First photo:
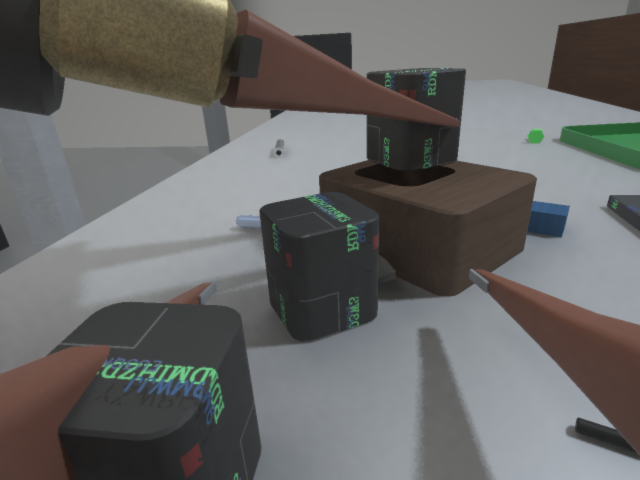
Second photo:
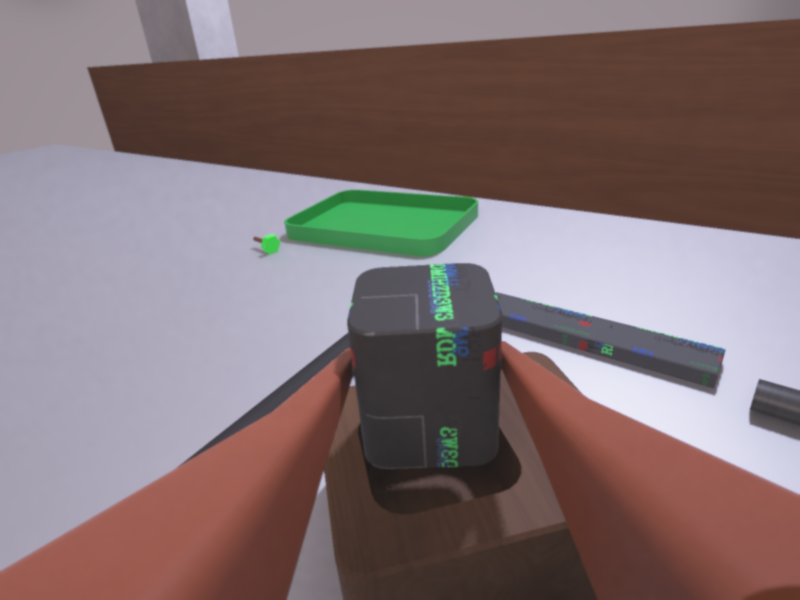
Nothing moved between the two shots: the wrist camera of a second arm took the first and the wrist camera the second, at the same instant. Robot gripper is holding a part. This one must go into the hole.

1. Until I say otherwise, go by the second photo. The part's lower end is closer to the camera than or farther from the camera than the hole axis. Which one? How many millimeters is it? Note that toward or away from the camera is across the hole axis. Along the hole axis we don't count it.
5.3 mm farther
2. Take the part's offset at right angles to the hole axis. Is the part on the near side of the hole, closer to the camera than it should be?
No
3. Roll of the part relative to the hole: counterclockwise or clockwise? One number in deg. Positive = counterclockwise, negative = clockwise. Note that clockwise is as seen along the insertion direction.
-14
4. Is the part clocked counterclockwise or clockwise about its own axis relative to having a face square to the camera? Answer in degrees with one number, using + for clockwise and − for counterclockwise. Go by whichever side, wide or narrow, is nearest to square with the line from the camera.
0
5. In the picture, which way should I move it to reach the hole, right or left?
right
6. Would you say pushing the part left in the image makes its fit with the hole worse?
Yes
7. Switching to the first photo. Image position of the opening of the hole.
[404, 171]
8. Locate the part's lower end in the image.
[410, 159]
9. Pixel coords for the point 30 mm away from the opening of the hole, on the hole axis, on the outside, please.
[406, 118]
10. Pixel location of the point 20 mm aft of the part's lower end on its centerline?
[412, 124]
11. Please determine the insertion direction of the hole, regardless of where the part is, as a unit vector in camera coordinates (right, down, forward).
[0.05, 0.91, 0.42]
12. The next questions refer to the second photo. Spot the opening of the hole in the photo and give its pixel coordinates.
[434, 445]
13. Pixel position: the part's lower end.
[429, 421]
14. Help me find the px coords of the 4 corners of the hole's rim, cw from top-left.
[353, 414], [476, 388], [534, 484], [377, 522]
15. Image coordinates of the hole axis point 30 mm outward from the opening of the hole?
[431, 371]
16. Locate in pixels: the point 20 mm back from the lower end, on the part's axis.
[426, 372]
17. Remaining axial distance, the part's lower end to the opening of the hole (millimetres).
5.8 mm
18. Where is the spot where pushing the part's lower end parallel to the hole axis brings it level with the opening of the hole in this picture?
[430, 434]
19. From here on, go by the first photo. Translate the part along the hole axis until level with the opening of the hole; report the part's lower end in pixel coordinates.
[410, 169]
